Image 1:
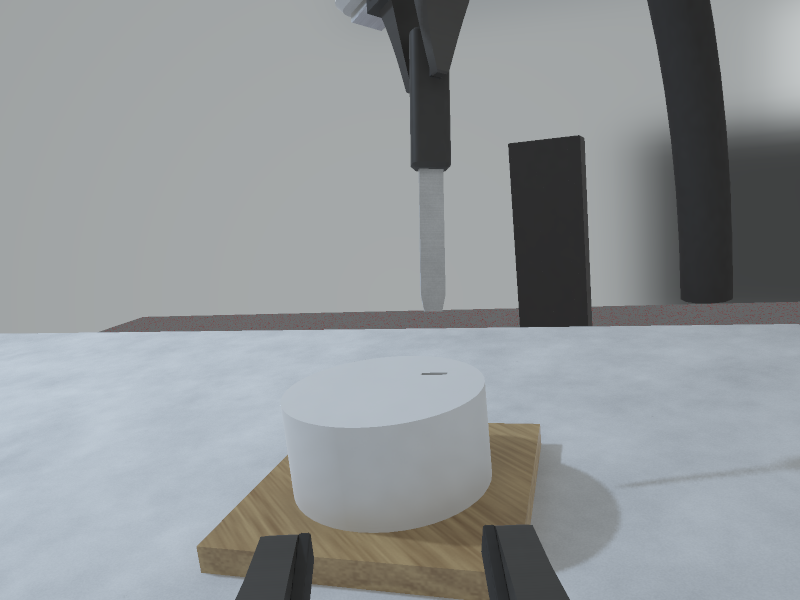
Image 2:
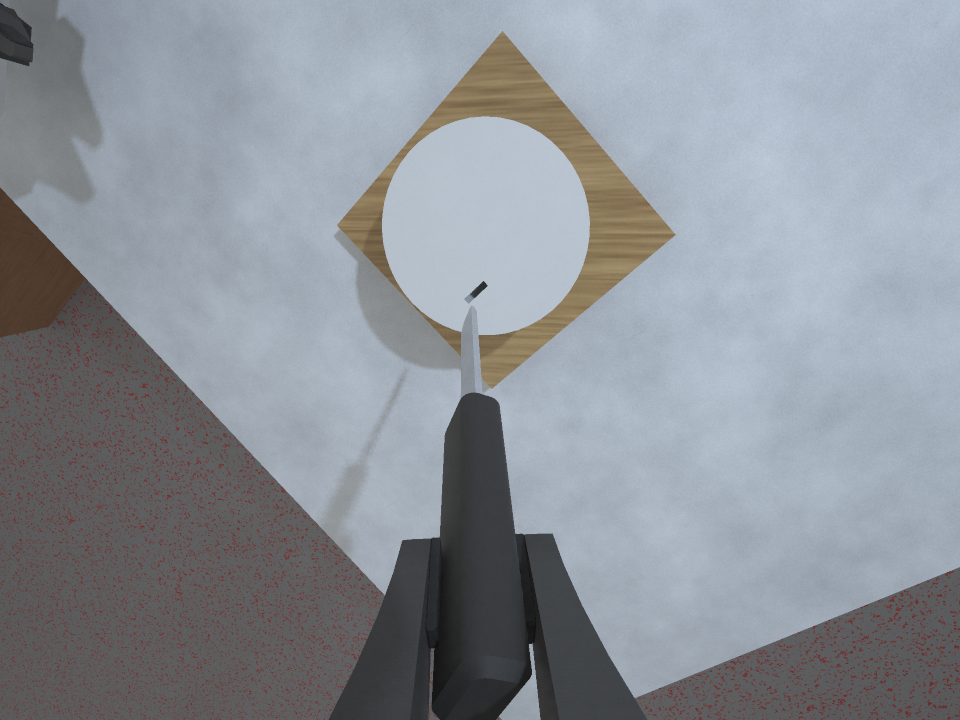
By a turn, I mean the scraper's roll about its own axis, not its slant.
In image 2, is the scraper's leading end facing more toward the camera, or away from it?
Away

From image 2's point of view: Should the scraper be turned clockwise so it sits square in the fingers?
No

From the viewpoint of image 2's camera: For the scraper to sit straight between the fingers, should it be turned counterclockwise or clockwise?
Counterclockwise
